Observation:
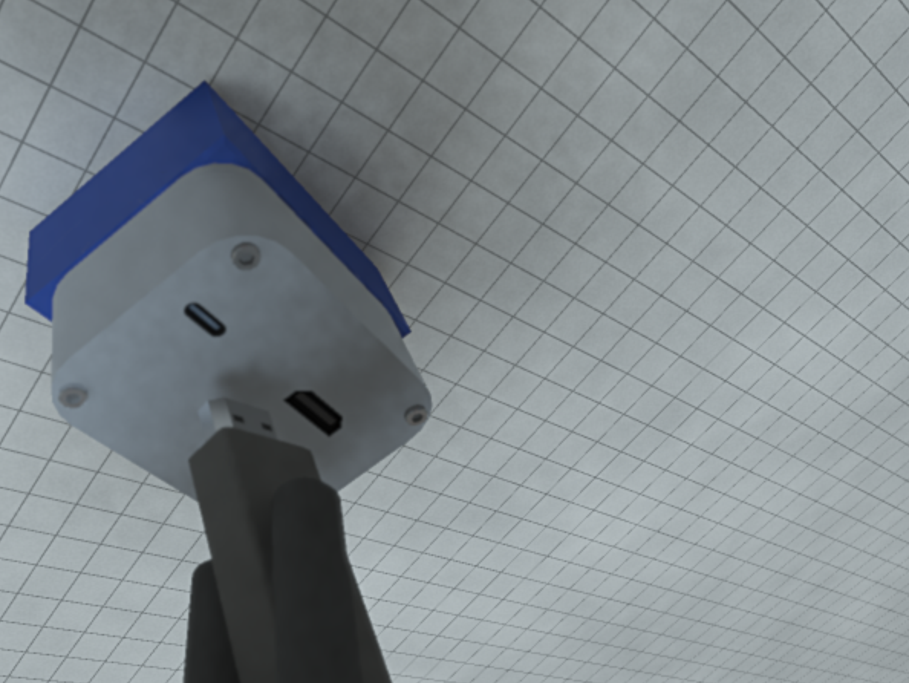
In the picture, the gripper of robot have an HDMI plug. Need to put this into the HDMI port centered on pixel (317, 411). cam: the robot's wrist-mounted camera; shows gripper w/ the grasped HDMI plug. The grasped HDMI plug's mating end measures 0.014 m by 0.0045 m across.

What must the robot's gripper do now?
Tilt the HDMI plug's rear end 10.7 deg to the near side, pivoting on its tip. Roll it 12.6 deg clockwise, as seen from its rear end. Move the HDMI plug 13.4 mm right and 13.0 mm to the far side. Then slide it straight in.
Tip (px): [238, 411]
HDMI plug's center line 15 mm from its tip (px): [260, 483]
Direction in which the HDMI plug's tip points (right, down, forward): [-0.33, -0.72, 0.62]
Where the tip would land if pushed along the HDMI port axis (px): [231, 382]
